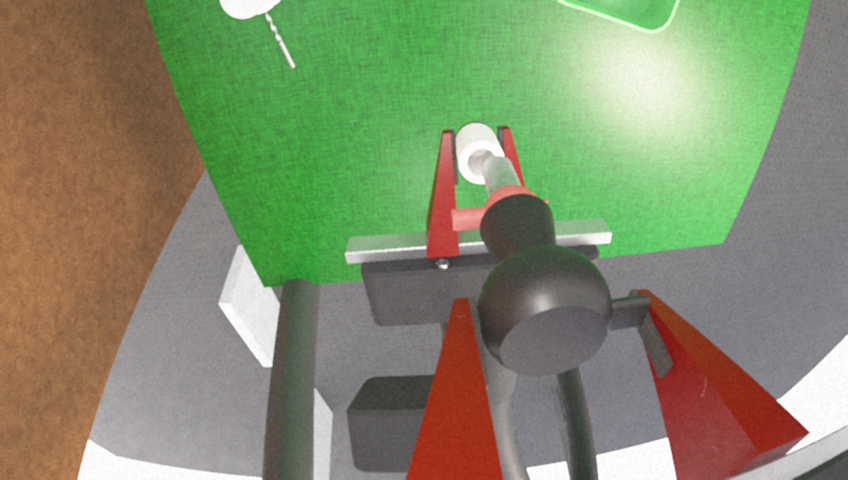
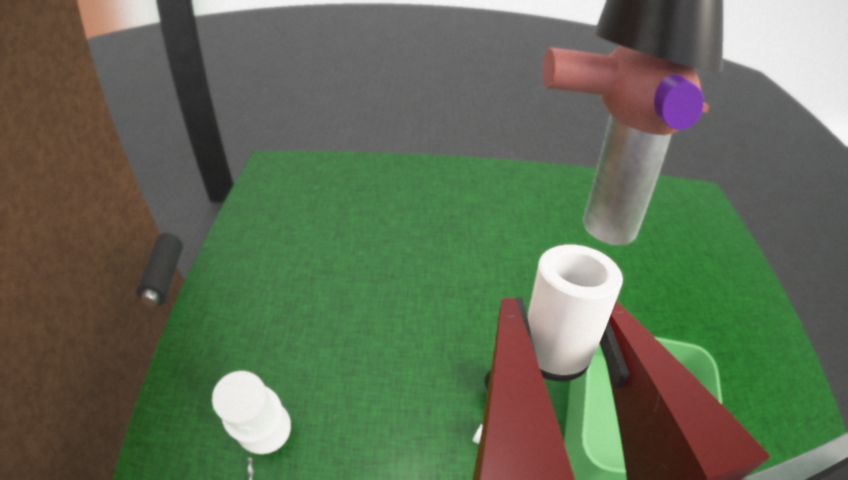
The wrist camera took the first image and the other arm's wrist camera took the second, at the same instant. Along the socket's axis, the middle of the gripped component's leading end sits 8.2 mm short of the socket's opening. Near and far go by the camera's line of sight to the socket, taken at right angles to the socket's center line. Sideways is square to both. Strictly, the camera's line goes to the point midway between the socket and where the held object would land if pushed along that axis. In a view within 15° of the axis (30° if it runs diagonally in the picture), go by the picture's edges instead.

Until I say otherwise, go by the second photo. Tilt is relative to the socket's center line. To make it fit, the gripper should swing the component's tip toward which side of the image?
Right
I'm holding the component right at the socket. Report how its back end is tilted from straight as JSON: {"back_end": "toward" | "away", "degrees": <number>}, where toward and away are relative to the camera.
{"back_end": "toward", "degrees": 4}
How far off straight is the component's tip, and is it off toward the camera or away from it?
4°, away from the camera
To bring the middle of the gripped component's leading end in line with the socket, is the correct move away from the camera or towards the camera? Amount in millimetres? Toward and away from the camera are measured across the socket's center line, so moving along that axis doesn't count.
towards, 3 mm
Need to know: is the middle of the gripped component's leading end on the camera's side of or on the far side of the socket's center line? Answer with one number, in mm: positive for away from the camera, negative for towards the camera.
3
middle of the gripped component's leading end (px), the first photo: (496, 168)
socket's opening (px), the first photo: (482, 163)
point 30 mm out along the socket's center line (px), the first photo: (494, 203)
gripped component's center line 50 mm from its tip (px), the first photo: (531, 270)
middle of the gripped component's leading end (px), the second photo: (609, 228)
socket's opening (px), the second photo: (581, 268)
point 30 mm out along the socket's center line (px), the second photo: (617, 109)
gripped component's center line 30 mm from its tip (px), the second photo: (655, 63)
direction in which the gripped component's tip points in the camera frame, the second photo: [-0.03, 0.79, 0.61]
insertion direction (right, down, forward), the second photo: [-0.01, 0.84, 0.55]
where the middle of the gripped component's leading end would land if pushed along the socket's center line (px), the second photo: (598, 265)
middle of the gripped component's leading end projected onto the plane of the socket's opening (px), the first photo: (493, 159)
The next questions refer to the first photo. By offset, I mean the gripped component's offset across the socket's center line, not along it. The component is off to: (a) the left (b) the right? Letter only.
b
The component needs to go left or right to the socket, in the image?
Left
